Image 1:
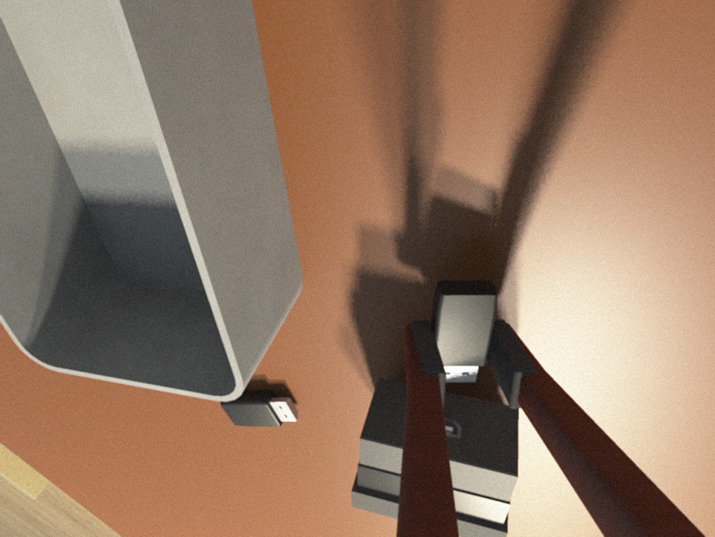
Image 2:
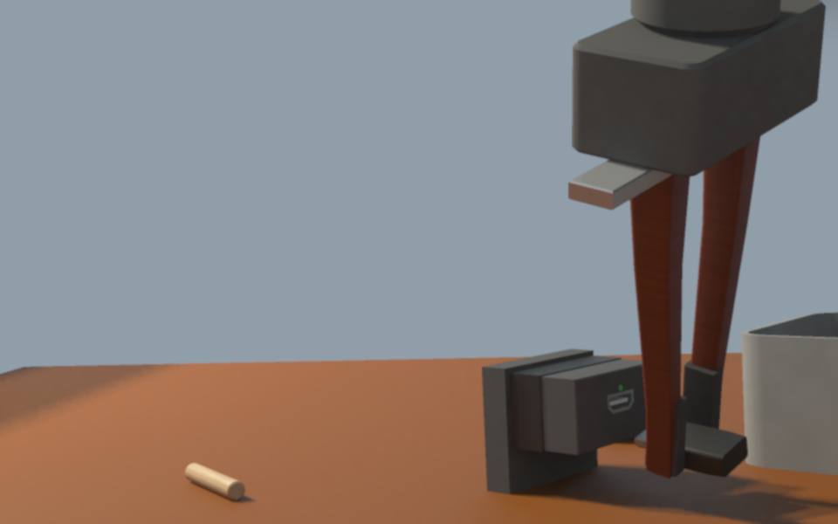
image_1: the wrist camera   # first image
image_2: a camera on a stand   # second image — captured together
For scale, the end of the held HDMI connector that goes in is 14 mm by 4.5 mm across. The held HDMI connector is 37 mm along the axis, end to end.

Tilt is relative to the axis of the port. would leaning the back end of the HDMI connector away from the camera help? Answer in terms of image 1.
no
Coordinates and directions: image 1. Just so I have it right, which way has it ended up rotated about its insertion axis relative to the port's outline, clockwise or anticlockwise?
Anticlockwise
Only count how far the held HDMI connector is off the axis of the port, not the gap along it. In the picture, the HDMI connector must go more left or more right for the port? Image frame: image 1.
More left
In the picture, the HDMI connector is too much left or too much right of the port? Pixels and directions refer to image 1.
Too much right
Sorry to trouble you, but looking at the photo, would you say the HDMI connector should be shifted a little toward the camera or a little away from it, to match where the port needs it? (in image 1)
toward
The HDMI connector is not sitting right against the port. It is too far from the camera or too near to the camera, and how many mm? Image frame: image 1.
Too far from the camera, by 11.1 mm.
